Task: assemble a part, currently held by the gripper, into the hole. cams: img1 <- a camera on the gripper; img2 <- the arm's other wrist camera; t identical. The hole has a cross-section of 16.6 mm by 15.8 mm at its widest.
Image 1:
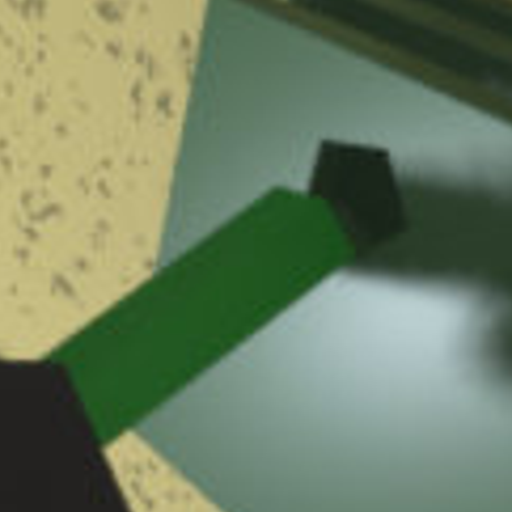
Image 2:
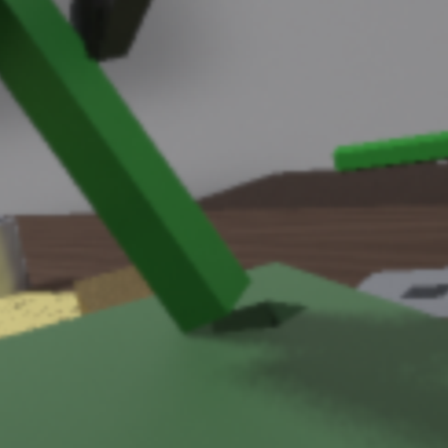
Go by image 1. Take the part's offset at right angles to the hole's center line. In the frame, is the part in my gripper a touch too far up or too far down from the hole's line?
down

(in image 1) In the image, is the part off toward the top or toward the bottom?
Bottom

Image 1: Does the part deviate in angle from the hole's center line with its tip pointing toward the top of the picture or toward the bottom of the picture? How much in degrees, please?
16.3° up

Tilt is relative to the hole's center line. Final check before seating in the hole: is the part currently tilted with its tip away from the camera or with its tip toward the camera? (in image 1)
It is tilted with its tip 15.7° toward the camera.

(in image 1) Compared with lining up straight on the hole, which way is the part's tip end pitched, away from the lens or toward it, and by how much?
Toward the lens, 15.7°

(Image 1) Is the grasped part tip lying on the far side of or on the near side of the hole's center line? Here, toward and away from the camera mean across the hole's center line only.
Far side

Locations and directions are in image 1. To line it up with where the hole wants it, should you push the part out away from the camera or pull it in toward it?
Pull in
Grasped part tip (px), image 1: (312, 228)
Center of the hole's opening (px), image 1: (353, 196)
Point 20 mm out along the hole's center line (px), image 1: (242, 233)
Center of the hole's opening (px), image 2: (254, 316)
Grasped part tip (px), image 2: (213, 305)
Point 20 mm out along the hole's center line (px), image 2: (226, 195)
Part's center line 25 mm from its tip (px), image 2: (124, 181)
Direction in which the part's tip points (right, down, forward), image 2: [0.58, 0.81, 0.07]
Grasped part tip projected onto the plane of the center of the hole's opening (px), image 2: (217, 322)
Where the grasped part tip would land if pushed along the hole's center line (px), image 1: (327, 223)

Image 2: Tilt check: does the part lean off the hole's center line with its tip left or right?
Right
